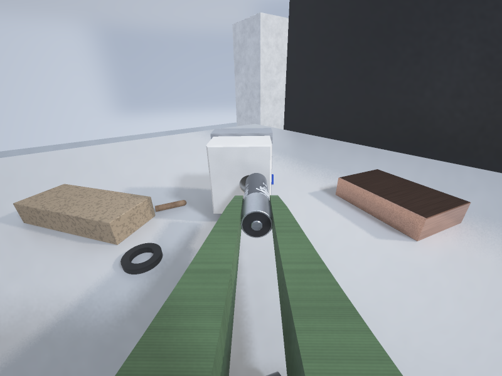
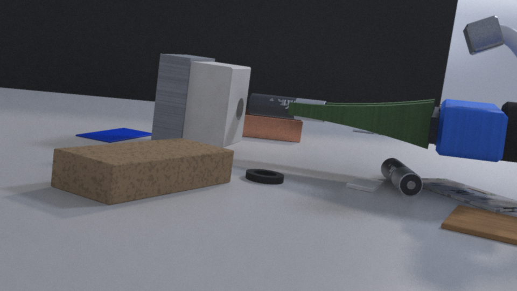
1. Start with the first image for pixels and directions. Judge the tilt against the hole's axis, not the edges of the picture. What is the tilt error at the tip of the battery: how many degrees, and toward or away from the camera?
3° away from the camera
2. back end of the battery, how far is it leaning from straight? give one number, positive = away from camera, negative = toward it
-3°
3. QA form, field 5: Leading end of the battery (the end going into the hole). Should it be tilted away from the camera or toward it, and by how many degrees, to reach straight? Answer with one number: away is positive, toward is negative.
-3°
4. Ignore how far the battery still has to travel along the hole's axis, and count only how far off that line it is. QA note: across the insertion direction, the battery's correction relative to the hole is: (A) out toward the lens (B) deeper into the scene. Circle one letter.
B
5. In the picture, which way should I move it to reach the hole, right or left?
left
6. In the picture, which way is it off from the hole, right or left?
right
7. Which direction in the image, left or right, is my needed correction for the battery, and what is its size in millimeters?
Left, 5 mm
